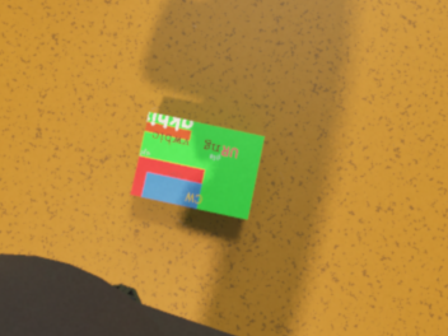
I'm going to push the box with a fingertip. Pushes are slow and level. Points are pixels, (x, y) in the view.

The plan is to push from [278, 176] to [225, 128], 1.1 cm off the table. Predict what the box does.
It slides, and turns counterclockwise by about 30° (seen from above).
